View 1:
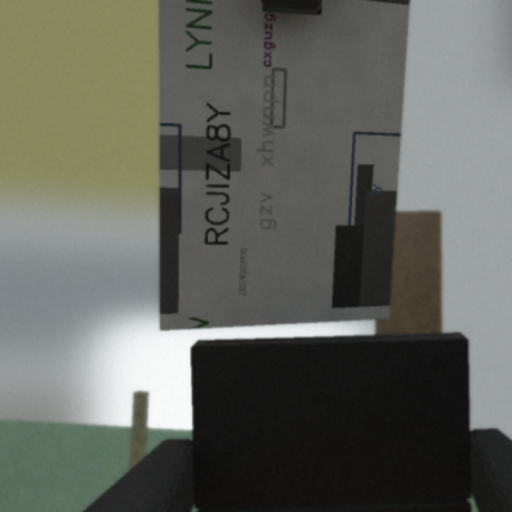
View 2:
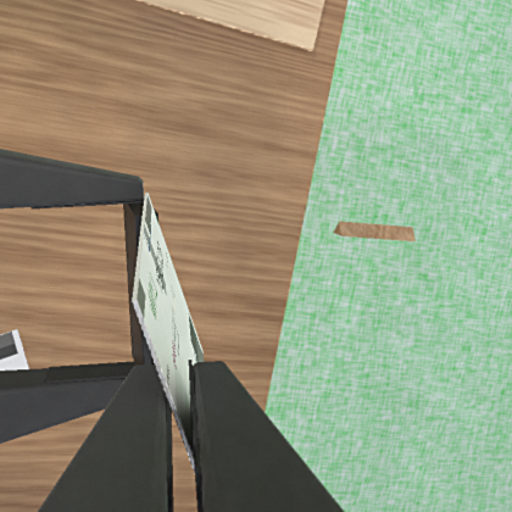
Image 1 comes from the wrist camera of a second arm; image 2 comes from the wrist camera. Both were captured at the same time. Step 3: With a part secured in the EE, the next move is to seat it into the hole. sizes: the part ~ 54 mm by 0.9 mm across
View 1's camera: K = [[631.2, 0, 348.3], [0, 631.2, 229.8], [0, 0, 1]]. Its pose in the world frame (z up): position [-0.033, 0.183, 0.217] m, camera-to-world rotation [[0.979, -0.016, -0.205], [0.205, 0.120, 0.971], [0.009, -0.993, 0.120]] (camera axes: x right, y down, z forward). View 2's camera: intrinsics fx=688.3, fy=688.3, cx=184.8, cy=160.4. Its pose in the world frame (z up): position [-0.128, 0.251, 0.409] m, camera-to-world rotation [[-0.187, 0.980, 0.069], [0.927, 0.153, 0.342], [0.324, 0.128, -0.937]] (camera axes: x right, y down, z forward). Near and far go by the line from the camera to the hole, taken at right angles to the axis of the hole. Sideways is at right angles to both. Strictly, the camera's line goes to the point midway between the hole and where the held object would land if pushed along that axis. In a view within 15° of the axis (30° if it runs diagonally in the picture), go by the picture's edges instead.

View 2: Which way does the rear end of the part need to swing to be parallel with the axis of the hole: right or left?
right

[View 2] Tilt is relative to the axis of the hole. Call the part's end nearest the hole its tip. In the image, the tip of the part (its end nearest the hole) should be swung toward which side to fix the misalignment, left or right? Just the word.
left

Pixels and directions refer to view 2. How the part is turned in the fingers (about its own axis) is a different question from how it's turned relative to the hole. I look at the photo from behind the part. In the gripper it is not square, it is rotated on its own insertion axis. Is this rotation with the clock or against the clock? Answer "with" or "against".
against

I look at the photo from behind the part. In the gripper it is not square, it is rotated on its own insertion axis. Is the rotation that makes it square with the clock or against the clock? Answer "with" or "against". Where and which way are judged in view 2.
with

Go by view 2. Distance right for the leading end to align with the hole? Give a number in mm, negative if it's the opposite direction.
-11.4

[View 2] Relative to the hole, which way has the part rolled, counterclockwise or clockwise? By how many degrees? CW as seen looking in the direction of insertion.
counterclockwise, 15.9°

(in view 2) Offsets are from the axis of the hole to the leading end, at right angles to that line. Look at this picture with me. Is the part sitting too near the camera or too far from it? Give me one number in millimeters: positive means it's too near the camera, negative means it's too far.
+7.6 mm

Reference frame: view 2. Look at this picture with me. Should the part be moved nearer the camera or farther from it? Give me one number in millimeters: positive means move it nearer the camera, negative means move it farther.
-7.6 mm
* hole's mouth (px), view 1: (330, 338)
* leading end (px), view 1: (280, 324)
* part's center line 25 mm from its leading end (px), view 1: (284, 218)
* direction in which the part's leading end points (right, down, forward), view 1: [-0.05, 0.98, 0.18]
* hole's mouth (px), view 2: (151, 309)
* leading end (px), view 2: (174, 273)
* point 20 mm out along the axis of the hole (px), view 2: (161, 332)
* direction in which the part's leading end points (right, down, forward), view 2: [-0.03, -0.18, 0.98]
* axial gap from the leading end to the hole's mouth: 2.2 mm
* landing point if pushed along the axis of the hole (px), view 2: (173, 271)
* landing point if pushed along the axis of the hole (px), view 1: (280, 333)
